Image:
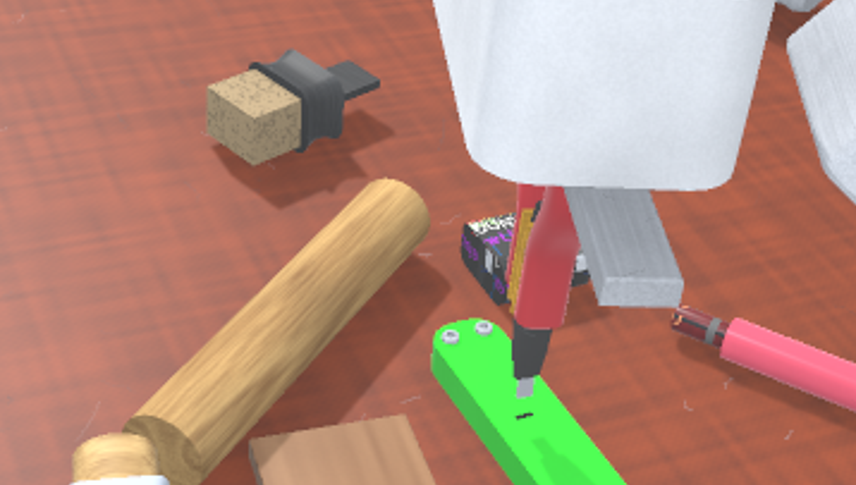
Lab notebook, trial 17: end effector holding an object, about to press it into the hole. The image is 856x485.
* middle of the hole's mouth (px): (524, 415)
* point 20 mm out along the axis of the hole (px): (533, 347)
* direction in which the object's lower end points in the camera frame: [-0.12, 0.83, 0.55]
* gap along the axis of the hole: 7 mm
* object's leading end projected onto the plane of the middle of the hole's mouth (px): (521, 418)
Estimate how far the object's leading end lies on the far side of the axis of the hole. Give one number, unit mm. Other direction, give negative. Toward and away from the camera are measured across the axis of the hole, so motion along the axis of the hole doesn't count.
-1
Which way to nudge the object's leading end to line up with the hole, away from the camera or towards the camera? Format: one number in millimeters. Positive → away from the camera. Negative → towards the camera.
1
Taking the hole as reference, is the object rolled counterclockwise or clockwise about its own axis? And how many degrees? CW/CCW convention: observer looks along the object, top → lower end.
Can't tell exactly from this view: somewhere between 26 degrees clockwise and 25 degrees counterclockwise. I'd look again from closer, or from another side.
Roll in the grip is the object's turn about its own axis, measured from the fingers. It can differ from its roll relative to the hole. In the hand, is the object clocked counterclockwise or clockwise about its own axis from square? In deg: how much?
Can't tell exactly from this view: somewhere between 0 degrees and 52 degrees counterclockwise. A closer look or another angle would help.
